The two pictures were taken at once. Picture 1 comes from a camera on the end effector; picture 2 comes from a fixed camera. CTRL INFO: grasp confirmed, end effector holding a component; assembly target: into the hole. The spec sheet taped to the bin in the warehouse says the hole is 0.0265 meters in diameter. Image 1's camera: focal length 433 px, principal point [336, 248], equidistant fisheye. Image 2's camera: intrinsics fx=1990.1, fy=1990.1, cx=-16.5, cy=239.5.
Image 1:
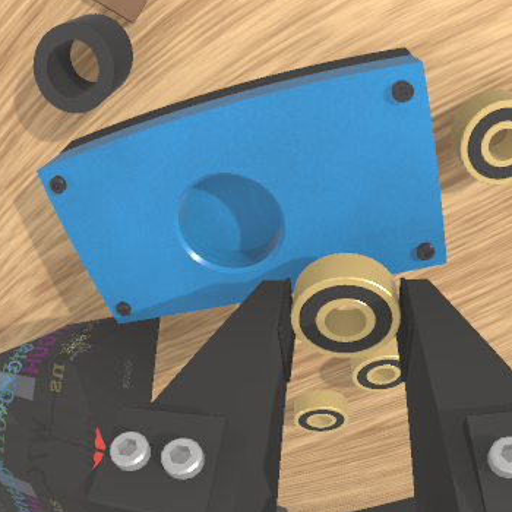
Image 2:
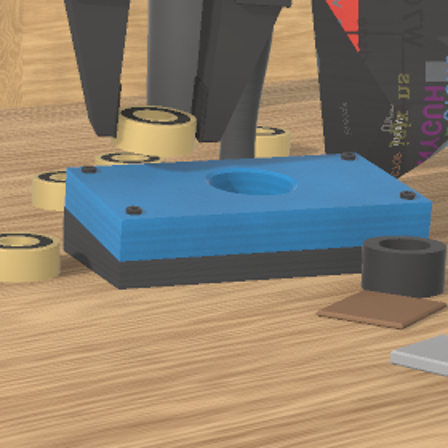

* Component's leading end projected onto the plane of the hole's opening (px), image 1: [344, 281]
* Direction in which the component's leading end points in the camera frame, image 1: [0.01, -0.55, 0.84]
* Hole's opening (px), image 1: [228, 226]
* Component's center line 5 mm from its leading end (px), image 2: [153, 129]
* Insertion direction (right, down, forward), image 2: [-0.03, 0.95, 0.32]
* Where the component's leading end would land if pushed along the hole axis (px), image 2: [151, 163]
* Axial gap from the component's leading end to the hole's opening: 6.1 mm
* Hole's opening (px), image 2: [251, 181]
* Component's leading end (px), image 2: [152, 145]
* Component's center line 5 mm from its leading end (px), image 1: [345, 308]
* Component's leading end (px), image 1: [345, 295]
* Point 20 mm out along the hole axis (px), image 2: [256, 118]

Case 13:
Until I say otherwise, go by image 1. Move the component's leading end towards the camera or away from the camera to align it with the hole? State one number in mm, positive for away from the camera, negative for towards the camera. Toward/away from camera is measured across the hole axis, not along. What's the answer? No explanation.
-12.7

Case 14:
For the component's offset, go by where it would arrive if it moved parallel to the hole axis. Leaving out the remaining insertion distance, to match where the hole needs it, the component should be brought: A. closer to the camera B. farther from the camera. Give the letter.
A
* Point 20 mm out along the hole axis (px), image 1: [211, 273]

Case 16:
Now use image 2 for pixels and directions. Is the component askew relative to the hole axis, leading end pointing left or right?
Left
